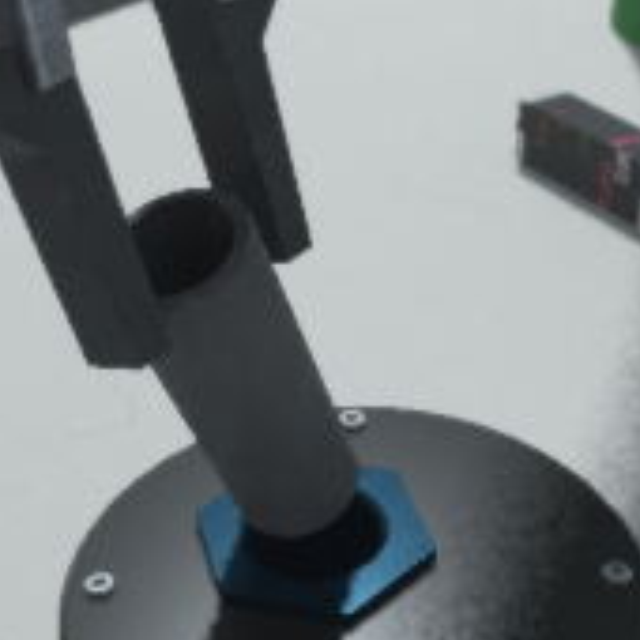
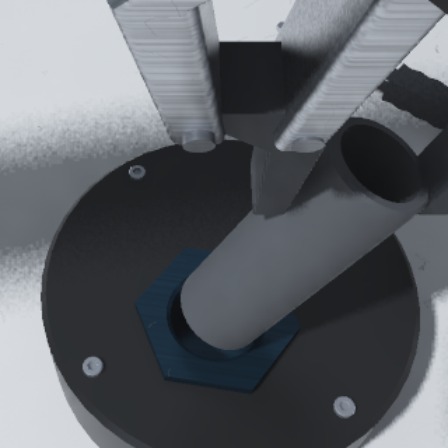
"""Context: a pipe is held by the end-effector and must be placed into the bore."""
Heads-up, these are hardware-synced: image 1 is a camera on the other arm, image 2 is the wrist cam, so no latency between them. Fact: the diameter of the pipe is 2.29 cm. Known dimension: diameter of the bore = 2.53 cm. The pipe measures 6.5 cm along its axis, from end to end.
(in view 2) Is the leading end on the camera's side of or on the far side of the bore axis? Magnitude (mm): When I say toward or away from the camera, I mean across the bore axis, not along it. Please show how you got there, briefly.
View 2: leading end at (221, 307), bore at (216, 313)
View 1: leading end at (296, 479), bore at (313, 528)
Let g be the gap along the axis, d the offset away from view 2's camera, and s the offset to the right in view 2
s ≈ 0.8 mm
In view 2 it looks 1.7 mm out along the axis: 0.45 g + 0.89 d = 1.7
In view 1 it looks 8.9 mm out along the axis: 0.74 g - 0.5 d - 0.44 s = 8.9
Solving: g = 10.3 mm, d = -3.3 mm
Answer: camera's side, 3.3 mm
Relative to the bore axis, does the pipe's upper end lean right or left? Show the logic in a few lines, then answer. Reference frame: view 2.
Leading end at (221, 307)
50 mm back along its center line: (334, 204)
If it were straight, that would be at (240, 192)
The difference has a component of 96.5 px right
At about 5.05 px/mm, that's 96.5 / 5.05 = 19.1 mm
Its upper end leans asin(19.1 / 50) = 22° that way, so its leading end points left
Answer: right
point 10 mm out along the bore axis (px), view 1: (312, 486)
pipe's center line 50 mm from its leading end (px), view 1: (207, 310)
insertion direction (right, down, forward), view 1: [-0.03, 0.69, 0.73]
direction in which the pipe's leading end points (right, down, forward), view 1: [0.19, 0.40, 0.90]
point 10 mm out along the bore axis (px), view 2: (219, 296)
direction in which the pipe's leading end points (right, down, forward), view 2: [-0.39, 0.54, 0.75]
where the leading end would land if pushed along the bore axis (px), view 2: (218, 325)
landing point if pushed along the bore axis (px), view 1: (298, 522)
